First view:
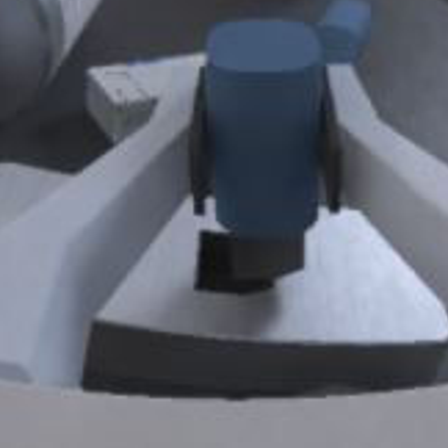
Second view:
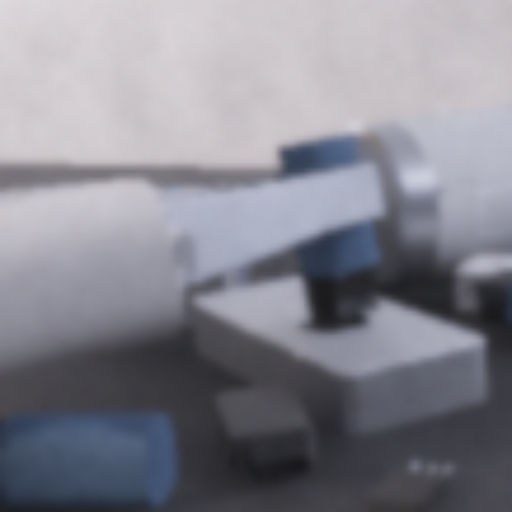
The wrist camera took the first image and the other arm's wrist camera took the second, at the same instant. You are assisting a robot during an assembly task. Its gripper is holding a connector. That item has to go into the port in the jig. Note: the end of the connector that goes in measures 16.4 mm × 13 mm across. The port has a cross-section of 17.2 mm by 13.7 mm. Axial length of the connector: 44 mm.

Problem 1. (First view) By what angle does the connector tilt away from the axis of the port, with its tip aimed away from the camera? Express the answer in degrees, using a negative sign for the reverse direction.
4
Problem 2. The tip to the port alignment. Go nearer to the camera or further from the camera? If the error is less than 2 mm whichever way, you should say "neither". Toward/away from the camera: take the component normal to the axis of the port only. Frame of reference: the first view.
neither
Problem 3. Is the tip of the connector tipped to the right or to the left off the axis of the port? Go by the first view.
right
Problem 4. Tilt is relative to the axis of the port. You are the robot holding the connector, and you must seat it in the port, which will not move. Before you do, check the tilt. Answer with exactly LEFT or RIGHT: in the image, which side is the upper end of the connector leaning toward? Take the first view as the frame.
LEFT
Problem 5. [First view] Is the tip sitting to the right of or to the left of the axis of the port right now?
right
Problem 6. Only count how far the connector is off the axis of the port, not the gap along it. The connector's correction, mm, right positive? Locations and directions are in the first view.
-5.8 mm
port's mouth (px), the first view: [235, 262]
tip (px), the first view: [268, 249]
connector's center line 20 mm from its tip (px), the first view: [265, 168]
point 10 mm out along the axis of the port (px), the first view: [240, 223]
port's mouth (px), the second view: [337, 323]
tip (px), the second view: [348, 313]
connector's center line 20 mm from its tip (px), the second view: [333, 236]
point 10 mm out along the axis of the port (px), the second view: [334, 285]
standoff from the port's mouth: 3.9 mm
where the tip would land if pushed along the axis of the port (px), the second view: [349, 327]
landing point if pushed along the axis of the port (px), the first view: [266, 263]
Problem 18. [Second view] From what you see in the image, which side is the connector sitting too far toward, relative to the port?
The right
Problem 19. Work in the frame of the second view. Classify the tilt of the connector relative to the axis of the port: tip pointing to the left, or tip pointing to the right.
right
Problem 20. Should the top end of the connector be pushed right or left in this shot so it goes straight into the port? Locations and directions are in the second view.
Right.
